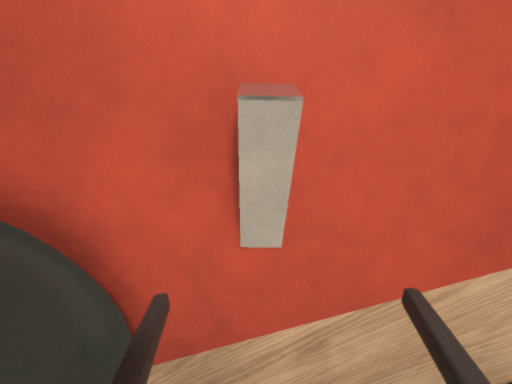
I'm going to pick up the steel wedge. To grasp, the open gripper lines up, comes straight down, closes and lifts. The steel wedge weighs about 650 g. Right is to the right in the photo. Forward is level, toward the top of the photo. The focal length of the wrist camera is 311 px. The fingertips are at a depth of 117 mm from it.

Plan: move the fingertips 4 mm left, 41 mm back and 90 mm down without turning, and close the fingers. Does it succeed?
No
